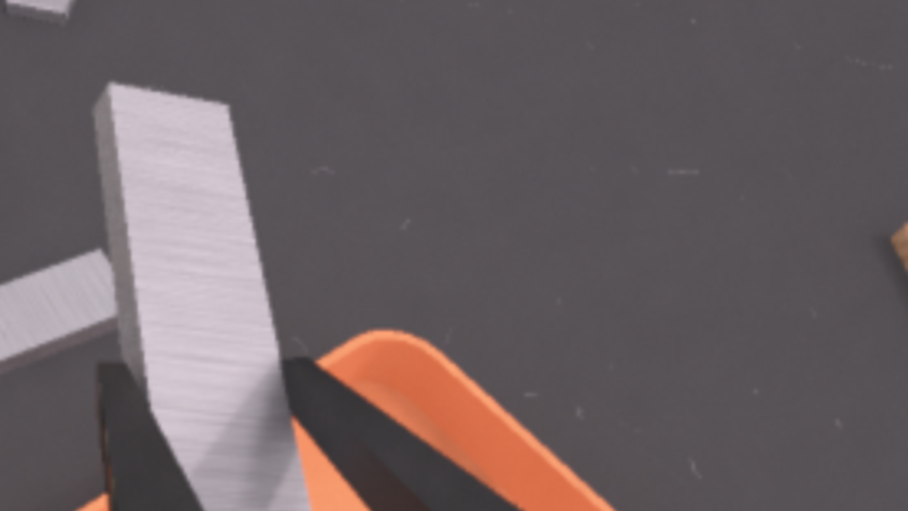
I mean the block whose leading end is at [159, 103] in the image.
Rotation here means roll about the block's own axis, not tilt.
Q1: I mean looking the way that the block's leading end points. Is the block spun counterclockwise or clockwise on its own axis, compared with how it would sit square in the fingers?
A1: clockwise
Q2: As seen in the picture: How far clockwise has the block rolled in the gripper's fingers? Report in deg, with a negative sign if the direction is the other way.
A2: 16
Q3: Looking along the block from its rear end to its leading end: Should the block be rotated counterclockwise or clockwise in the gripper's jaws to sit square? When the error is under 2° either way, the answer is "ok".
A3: counterclockwise
